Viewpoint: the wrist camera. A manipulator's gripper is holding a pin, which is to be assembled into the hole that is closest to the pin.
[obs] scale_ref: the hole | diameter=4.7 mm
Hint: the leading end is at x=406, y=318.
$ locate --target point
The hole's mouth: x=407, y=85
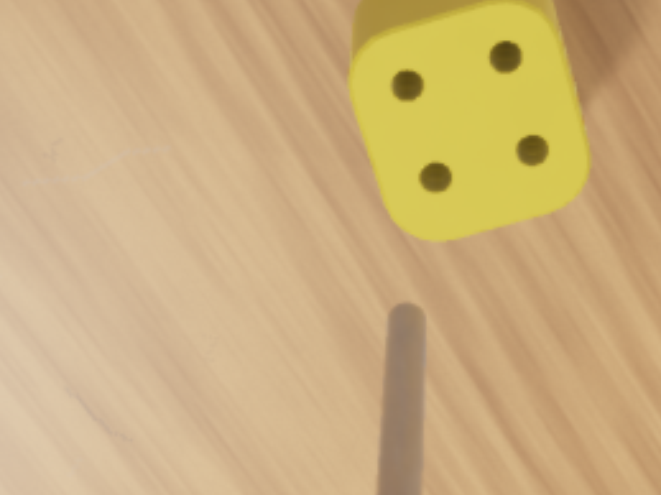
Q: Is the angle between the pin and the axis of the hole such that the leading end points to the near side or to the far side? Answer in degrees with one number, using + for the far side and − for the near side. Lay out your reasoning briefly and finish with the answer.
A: If it were straight, the pin would be seen about 24° from end-on
It's seen about 24° from end-on
Its tail end leans 24 - 24 = 0°
So: 0

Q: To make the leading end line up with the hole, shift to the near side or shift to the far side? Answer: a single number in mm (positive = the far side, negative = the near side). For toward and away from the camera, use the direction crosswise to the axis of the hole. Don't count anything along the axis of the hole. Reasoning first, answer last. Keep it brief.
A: Leading end at x=406, y=318, hole at x=407, y=85
Gap along the axis ≈ 79.3 mm
Pushed straight in, it lands at x=406, y=84
Its miss has a component of 0.9 px to the near side
Scale that way ≈ 6.86 px/mm
Offset = 0.9 / 6.86 = 0.1 mm
So: 0.1

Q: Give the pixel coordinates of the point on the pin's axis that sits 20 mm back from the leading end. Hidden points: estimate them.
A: x=403, y=402

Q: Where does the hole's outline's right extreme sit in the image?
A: x=423, y=85

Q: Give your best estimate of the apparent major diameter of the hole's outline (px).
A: 33

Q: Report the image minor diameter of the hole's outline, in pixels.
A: 32

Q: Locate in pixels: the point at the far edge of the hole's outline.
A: x=407, y=101

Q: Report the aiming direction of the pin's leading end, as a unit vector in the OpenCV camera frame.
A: [0.04, -0.46, 0.89]
